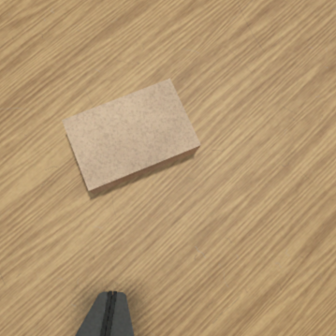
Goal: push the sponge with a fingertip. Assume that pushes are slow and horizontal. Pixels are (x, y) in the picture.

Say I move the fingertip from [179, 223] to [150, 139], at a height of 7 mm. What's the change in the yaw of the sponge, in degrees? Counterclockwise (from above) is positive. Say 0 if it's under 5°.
17
